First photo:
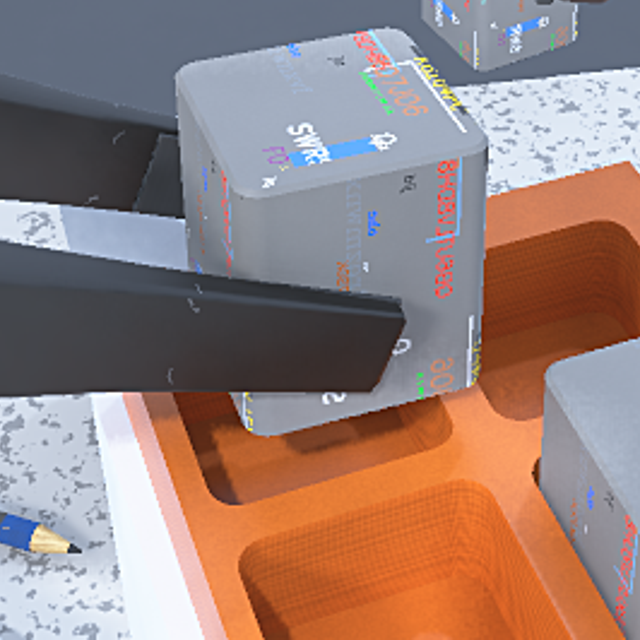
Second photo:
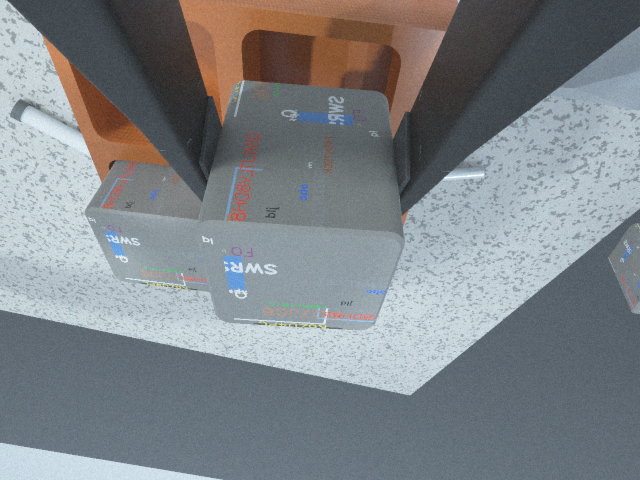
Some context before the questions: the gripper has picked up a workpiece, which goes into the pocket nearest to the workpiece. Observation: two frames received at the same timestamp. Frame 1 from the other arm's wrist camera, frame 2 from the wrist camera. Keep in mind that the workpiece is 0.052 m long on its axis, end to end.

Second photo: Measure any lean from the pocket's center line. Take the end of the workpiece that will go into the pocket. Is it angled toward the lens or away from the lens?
Toward the lens

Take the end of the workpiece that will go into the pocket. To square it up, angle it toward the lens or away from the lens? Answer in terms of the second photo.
Away from the lens

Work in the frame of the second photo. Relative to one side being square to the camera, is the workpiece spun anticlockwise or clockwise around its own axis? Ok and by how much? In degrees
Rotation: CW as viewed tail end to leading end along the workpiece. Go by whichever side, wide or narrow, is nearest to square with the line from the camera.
0 degrees

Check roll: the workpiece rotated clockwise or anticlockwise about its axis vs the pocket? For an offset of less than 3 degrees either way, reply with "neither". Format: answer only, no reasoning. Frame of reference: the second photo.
neither

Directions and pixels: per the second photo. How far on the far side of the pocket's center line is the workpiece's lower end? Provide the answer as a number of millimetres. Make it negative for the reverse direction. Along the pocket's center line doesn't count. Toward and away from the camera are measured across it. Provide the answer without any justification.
6.0

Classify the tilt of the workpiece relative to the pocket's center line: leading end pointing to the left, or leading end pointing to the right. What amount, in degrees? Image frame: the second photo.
left, 4 degrees

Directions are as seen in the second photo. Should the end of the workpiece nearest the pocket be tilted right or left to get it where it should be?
right

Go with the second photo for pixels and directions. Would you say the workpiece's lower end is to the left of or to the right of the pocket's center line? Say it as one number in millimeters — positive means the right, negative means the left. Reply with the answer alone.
-1.0

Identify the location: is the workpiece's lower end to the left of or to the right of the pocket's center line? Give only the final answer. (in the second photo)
left
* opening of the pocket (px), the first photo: (301, 386)
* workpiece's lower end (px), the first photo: (331, 339)
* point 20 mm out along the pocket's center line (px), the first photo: (296, 310)
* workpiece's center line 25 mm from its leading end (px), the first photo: (329, 231)
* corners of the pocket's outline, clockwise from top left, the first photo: (151, 337), (374, 278), (463, 440), (216, 513)
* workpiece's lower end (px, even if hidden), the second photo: (307, 146)
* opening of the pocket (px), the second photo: (316, 109)
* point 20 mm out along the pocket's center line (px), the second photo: (310, 147)
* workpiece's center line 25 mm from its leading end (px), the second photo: (303, 204)
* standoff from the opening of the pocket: 11.9 mm
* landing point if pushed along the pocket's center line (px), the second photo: (311, 124)
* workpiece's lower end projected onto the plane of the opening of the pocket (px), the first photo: (333, 384)

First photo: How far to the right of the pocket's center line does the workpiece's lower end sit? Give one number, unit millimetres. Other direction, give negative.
6.1
